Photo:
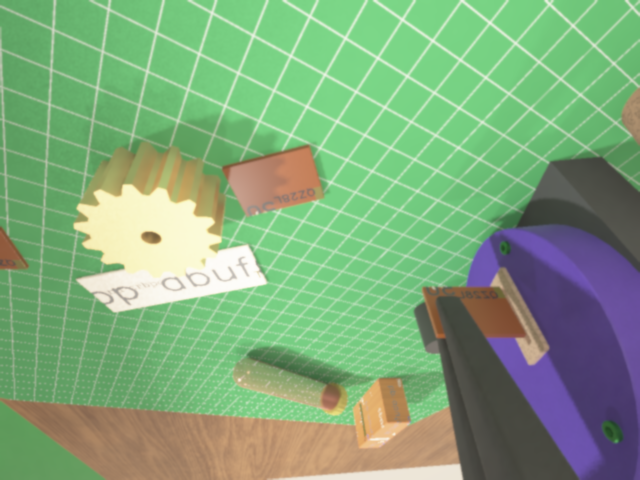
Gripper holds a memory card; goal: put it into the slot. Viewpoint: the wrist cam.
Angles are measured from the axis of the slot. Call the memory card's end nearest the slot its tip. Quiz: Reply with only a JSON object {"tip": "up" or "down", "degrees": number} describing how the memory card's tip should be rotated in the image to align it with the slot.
{"tip": "up", "degrees": 6}

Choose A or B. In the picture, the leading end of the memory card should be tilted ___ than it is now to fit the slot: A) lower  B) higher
B

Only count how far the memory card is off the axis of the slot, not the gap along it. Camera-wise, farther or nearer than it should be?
Nearer

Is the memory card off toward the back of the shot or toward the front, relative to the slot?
Toward the front

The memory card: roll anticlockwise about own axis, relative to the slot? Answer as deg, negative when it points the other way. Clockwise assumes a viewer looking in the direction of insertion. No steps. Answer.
11

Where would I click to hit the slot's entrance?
(514, 313)

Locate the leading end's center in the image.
(511, 310)

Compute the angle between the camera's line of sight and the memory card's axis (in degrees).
63

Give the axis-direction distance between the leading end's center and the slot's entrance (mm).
2.8

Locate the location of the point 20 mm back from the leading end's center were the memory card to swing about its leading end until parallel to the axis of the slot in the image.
(460, 315)

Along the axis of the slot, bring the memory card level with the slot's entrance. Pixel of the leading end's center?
(518, 309)
